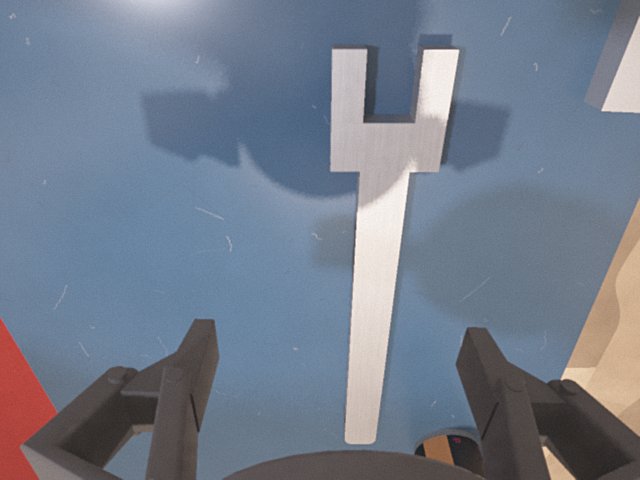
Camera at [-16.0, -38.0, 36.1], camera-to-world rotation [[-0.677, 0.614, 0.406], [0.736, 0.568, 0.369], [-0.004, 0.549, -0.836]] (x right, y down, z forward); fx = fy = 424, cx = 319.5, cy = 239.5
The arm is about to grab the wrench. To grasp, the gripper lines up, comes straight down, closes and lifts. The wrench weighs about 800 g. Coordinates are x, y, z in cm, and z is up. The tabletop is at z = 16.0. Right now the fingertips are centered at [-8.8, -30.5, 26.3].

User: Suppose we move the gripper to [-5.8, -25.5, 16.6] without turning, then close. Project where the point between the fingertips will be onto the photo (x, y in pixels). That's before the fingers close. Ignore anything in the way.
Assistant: [359, 285]

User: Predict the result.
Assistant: It's held firmly, and lifts cleanly.

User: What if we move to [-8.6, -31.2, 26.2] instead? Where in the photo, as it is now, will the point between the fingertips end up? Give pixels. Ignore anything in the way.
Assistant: [320, 331]

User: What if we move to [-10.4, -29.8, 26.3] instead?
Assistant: [390, 327]

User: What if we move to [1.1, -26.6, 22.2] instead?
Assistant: [261, 415]

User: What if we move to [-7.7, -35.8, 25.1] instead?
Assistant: [195, 251]
